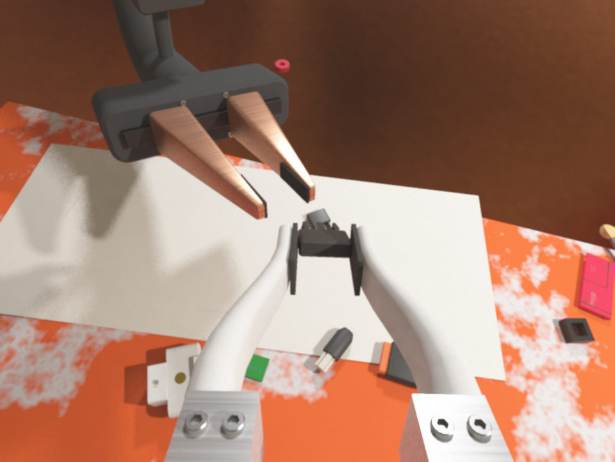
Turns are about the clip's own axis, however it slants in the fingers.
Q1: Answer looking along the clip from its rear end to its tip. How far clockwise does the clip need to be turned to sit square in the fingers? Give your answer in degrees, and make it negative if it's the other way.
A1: -3
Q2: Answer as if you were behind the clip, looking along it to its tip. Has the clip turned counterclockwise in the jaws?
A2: no
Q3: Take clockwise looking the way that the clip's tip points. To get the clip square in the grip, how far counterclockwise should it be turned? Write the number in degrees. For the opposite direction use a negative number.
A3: 3
